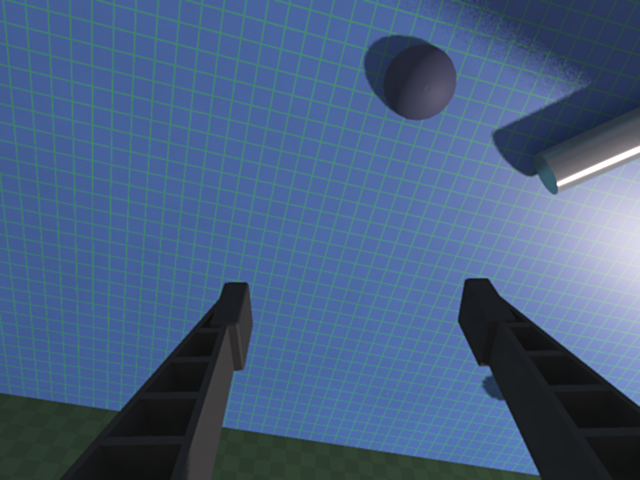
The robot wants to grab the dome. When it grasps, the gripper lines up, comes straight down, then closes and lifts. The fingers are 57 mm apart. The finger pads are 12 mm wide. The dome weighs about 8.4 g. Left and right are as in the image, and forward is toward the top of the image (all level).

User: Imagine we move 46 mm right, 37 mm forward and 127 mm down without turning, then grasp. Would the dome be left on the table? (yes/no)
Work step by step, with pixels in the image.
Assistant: Open fingertips: (371, 89) and (485, 88)
Their height above the table: 14 mm
Way in: clear.
The fingers overlap it by 5 mm from their tips.
They meet a corner or a slope.
That's too steep for friction to hold.
Answer: yes
